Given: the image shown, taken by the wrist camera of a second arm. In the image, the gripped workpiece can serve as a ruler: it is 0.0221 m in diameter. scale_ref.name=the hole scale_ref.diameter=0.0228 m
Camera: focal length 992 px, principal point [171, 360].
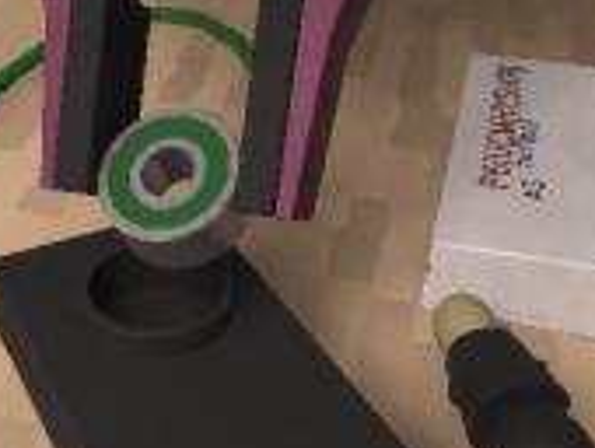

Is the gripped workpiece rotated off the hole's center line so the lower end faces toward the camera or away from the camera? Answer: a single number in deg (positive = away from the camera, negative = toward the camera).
27

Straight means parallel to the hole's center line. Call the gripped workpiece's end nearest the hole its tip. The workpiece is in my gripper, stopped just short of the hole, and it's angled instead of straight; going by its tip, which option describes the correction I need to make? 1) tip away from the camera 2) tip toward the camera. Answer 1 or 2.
2

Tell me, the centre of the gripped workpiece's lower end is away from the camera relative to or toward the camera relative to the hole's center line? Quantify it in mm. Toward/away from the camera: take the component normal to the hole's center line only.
1 mm away

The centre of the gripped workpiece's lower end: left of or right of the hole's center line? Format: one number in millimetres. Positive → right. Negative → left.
5

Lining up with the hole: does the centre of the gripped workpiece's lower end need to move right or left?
Left

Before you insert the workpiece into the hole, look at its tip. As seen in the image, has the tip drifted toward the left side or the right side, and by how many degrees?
The right side, 16 degrees

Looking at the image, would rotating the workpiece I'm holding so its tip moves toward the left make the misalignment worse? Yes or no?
No

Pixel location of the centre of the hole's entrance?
[156, 283]

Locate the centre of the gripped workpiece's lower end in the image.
[186, 203]

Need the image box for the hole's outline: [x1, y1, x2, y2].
[87, 243, 225, 328]

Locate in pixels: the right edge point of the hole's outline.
[225, 282]

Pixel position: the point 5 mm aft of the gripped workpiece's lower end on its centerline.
[176, 187]

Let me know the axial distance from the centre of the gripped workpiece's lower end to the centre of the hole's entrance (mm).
15

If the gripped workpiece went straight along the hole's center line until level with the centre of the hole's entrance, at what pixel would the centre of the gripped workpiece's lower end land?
[186, 280]
